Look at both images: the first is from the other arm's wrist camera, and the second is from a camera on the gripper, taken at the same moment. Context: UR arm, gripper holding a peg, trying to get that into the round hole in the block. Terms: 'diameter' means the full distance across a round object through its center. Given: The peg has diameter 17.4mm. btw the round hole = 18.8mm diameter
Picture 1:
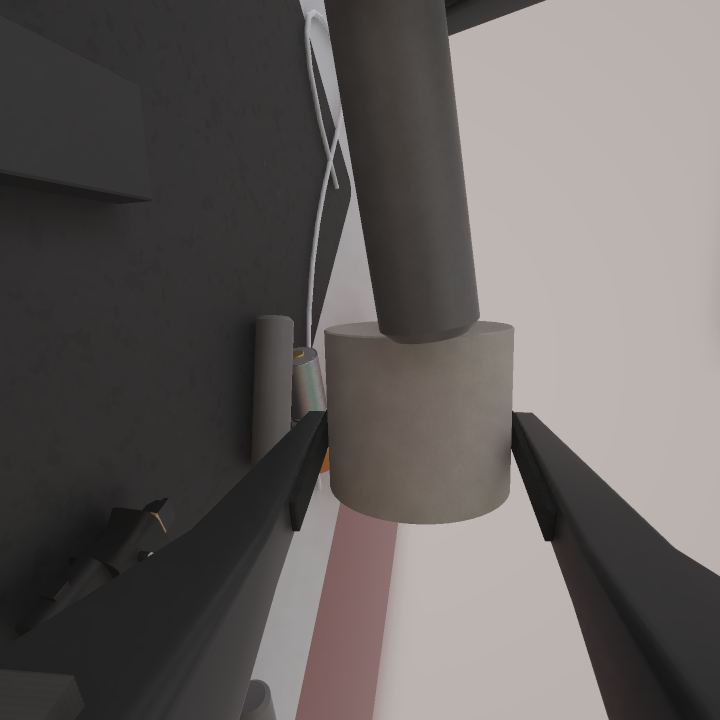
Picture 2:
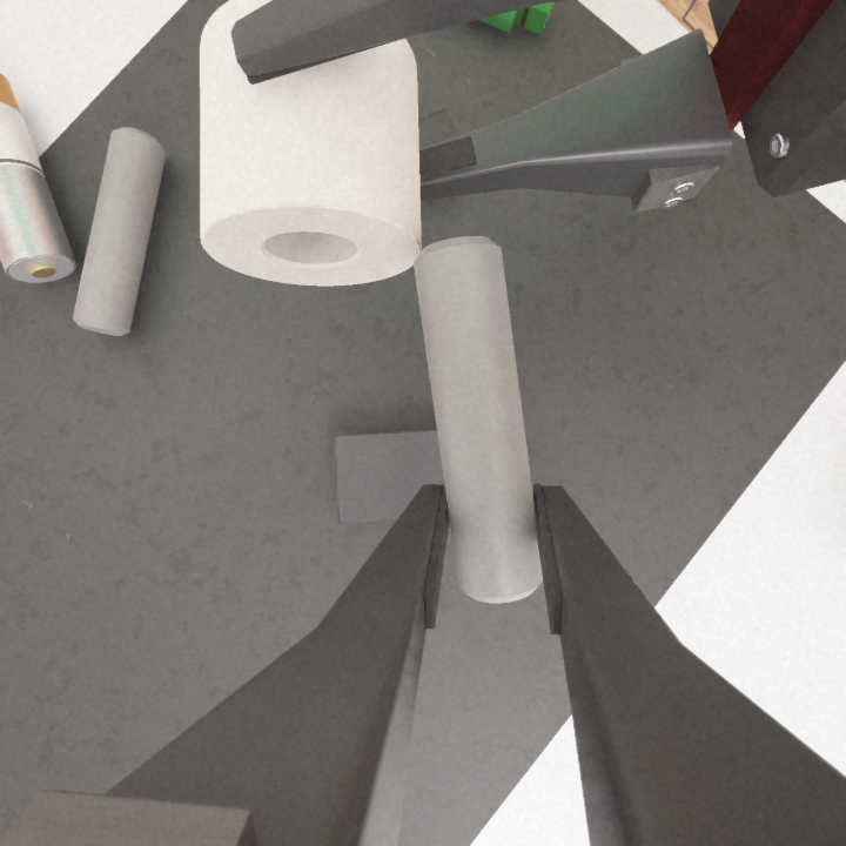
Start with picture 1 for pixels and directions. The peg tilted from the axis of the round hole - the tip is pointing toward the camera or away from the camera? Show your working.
If it were straight, the peg would be seen about 84° from end-on
It's seen about 78° from end-on
Its back end leans 84 - 78 = 6° toward the camera, so its tip points away from the camera
So: Away

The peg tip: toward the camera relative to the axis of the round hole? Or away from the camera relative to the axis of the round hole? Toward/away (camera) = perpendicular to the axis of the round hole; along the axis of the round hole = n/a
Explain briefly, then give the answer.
Picture 1: tip at (430, 333), round hole at (422, 326)
Picture 2: tip at (455, 246), round hole at (312, 251)
Let g be the gap along the axis, d the offset away from picture 1's camera, and s the offset to the right in picture 1
s ≈ 1.6 mm
In picture 1 it looks -1.3 mm out along the axis: 1.0 g + 0.09 d = -1.3
In picture 2 it looks 27.7 mm across the axis (right is positive): -0.96 d - 0.29 s = 27.7
Solving: g = 1.3 mm, d = -29.3 mm
So: Toward

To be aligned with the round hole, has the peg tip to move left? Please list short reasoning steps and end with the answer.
Tip at (430, 333), round hole at (422, 326)
Gap along the axis ≈ 1.3 mm
Pushed straight in, it lands at (430, 341)
Its miss has a component of 7.6 px right
Scale that way ≈ 4.9 px/mm
Offset = 7.6 / 4.9 = 1.6 mm
So: Yes
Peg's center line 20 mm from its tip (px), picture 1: (413, 215)
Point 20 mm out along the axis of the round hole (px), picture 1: (422, 239)
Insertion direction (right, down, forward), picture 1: [0.03, 0.99, 0.16]
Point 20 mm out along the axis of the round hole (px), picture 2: (313, 348)
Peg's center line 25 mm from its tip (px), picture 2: (472, 372)
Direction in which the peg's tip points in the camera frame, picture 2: [-0.14, -0.99, -0.07]
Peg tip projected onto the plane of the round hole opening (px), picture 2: (455, 239)

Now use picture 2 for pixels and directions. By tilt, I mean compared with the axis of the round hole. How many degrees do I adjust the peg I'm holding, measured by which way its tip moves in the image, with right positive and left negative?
7°

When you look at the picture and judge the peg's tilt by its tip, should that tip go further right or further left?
The tip should go further right.
